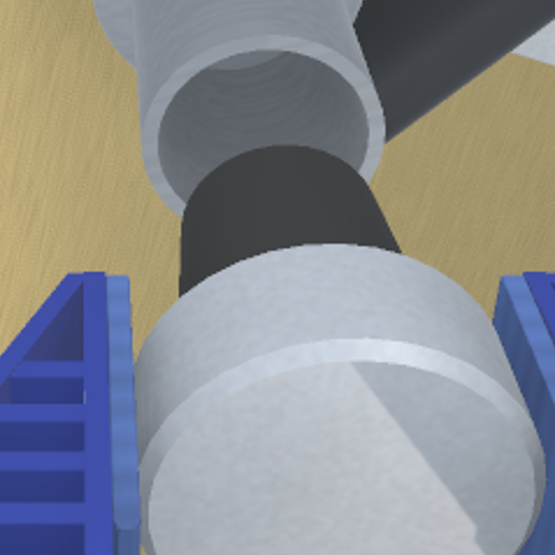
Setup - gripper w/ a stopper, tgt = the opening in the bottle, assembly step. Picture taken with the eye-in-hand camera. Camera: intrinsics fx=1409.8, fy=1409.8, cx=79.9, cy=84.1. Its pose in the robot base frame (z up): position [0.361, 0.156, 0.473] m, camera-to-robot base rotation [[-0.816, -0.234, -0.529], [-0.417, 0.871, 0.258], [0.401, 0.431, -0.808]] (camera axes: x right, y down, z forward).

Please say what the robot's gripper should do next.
It's lined up and straight, so push it straight in.
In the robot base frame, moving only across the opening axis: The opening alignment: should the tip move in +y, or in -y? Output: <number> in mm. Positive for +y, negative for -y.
-0.1
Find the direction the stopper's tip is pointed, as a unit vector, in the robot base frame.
[-0.35, -0.19, -0.92]
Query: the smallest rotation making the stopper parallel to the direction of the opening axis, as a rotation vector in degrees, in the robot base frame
[-1, 0, 1]
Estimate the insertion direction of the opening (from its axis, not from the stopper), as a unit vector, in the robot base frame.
[-0.34, -0.22, -0.92]
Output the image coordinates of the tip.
(279, 229)
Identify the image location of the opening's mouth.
(263, 142)
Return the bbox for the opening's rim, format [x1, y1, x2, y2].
[158, 50, 368, 227]
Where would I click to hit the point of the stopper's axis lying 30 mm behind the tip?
(332, 474)
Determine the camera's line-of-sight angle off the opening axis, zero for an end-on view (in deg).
33 degrees
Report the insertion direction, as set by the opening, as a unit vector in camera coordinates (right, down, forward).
[0.00, -0.50, 0.86]
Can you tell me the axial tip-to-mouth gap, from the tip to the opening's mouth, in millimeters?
14.3 mm
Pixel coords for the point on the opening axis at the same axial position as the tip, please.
(281, 229)
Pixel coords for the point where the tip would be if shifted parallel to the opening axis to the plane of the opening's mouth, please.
(261, 142)
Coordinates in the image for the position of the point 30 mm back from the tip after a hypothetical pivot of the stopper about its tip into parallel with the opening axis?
(331, 481)
